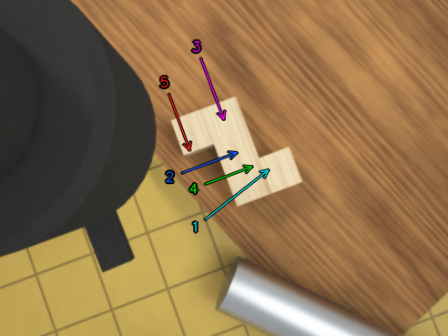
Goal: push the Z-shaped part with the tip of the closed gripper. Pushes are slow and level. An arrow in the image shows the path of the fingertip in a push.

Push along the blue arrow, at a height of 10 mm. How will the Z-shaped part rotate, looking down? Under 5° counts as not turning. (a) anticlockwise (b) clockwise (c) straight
c
